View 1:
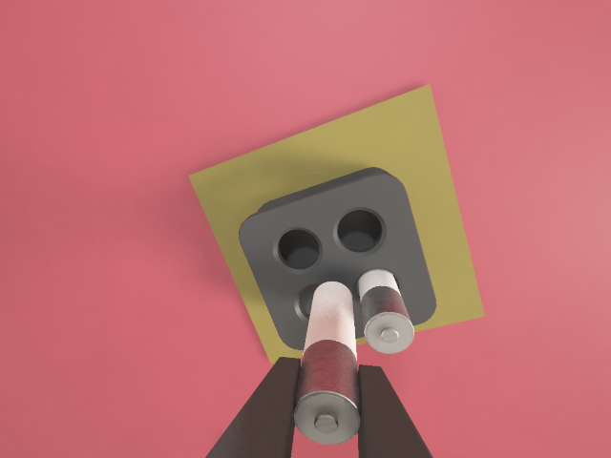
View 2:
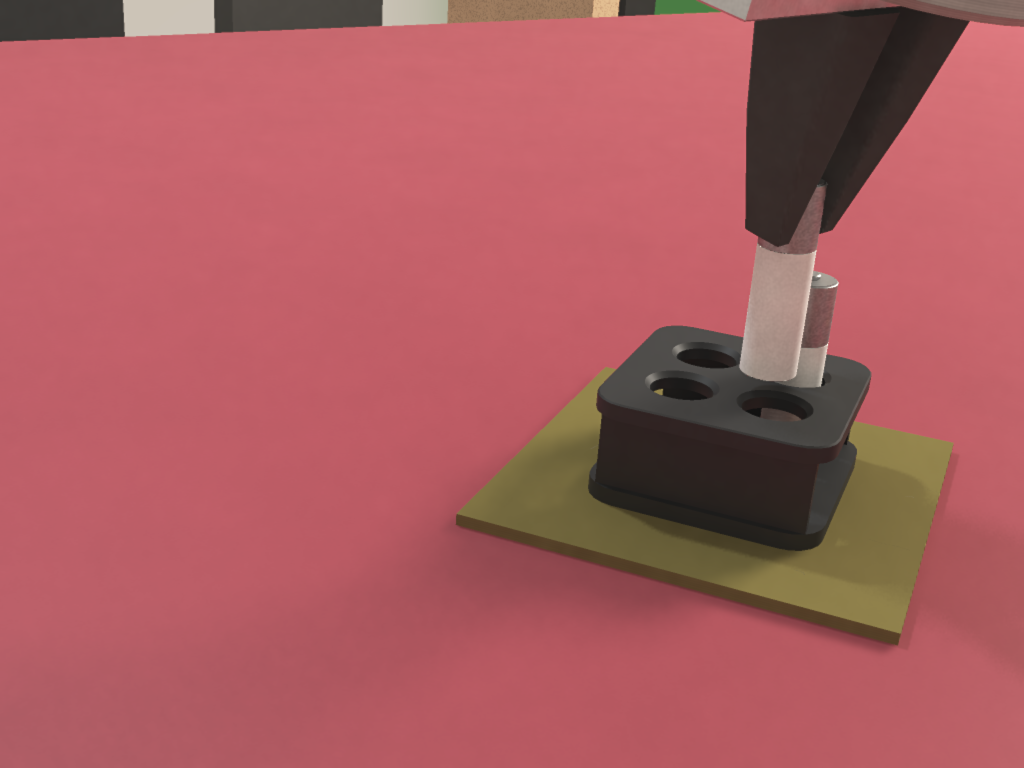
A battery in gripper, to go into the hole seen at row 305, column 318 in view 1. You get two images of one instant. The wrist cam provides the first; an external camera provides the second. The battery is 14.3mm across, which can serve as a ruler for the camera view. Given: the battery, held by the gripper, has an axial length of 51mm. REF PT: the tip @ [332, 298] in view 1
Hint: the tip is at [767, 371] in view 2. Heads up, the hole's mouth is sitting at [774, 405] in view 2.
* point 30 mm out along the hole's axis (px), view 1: [311, 359]
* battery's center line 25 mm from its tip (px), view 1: [330, 342]
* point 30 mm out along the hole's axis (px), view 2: [792, 291]
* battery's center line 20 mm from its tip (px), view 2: [779, 297]
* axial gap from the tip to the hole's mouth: 5.4 mm
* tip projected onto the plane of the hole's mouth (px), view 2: [764, 391]
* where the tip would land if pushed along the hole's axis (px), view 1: [333, 291]
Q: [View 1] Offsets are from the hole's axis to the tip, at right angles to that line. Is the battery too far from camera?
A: No
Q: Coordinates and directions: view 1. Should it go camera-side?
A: No.
